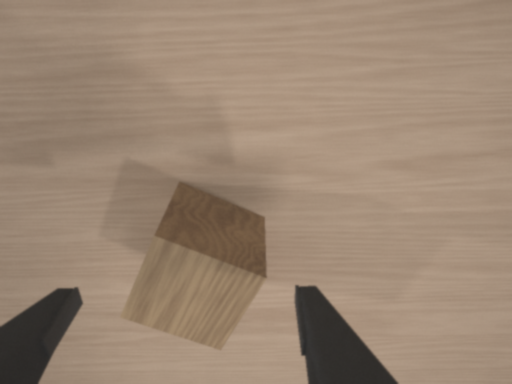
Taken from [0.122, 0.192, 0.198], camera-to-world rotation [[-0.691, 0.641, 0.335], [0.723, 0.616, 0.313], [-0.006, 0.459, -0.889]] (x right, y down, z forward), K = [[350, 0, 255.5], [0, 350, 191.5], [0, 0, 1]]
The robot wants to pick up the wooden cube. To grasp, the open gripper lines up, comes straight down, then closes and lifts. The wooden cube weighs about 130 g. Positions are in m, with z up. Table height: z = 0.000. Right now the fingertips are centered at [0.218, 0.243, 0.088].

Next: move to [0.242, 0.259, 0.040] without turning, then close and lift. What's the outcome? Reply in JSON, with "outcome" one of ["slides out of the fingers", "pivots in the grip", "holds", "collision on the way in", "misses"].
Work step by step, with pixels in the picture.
Open fingertips: [121, 273] and [276, 272]
Their height above the table: 0.040 m
Way in: clear.
The fingers overlap it by 0.019 m from their tips.
Width at the pads: 0.070 m
Once gripped, the pads press on it about 25° from head-on.
Weight: about 130 g
Center of mass: [199, 262], 0.003 m horizontally from the middle of where it's gripped
The pads can hold that.
Answer: {"outcome": "holds"}
